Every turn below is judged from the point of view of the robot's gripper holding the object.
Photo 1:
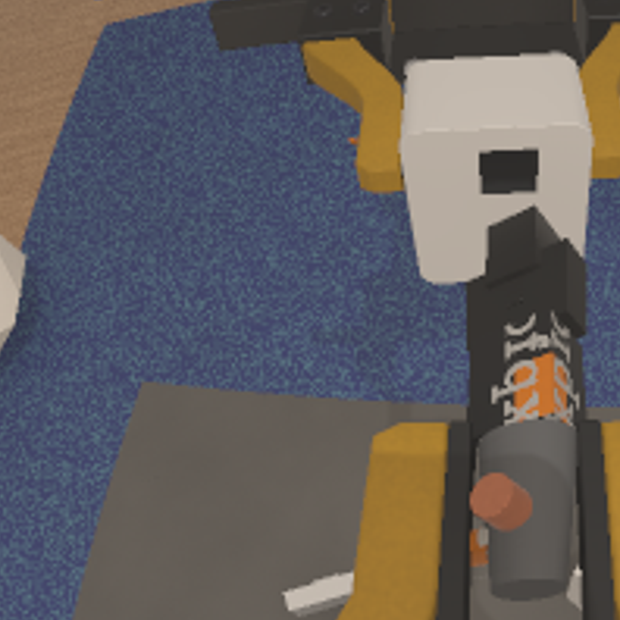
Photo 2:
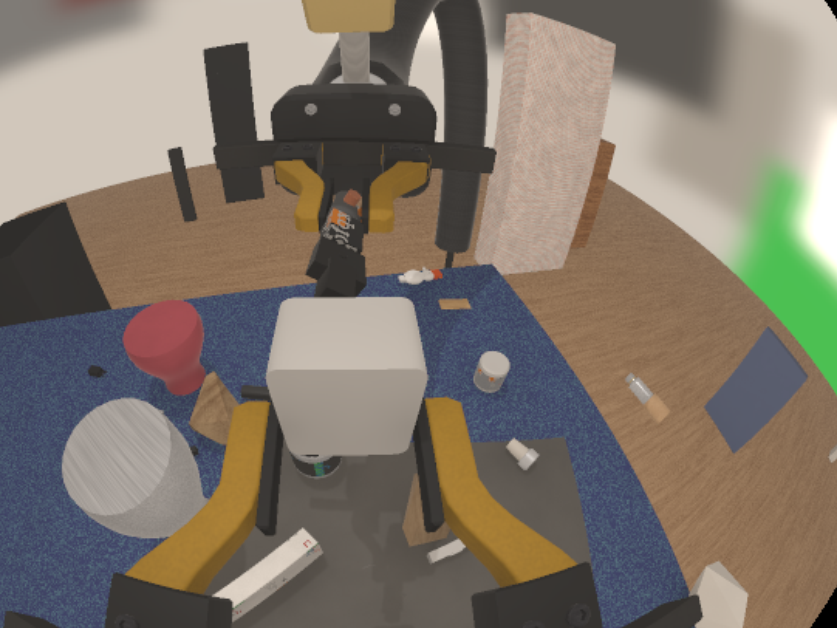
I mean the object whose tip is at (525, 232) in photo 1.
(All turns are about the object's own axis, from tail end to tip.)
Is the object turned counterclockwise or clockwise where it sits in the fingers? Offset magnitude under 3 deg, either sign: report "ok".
counterclockwise

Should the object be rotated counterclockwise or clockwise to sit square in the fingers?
clockwise

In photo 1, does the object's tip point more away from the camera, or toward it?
away
